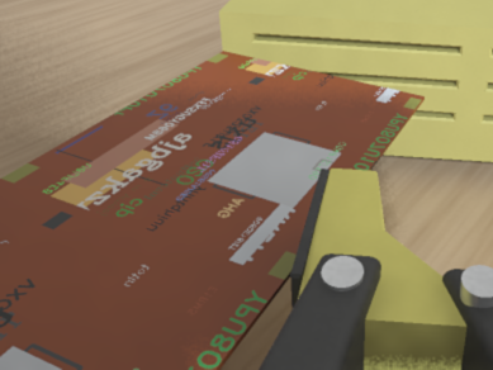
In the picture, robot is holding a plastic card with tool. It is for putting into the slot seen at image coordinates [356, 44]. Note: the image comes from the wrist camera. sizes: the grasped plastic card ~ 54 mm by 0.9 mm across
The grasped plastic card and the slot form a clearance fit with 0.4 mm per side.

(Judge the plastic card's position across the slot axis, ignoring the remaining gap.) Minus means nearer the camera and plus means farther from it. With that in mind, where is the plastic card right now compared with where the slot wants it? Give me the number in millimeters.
+3 mm
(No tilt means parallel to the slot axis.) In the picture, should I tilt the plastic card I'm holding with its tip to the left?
Yes
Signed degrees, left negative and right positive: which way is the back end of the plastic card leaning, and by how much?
-18°
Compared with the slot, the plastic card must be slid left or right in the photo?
Right
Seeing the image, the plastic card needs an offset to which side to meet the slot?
The right
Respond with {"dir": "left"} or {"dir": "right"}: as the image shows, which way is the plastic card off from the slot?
{"dir": "left"}
